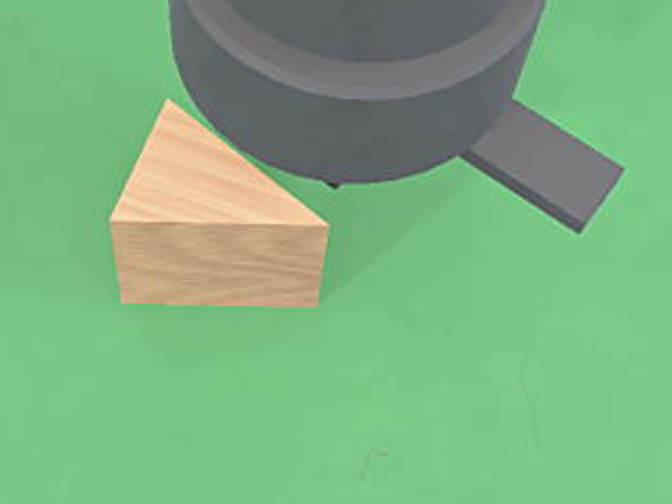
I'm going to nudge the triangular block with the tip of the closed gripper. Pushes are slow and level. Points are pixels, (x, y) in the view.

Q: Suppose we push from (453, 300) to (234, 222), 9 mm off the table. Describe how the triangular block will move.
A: It slides along with almost no turn.
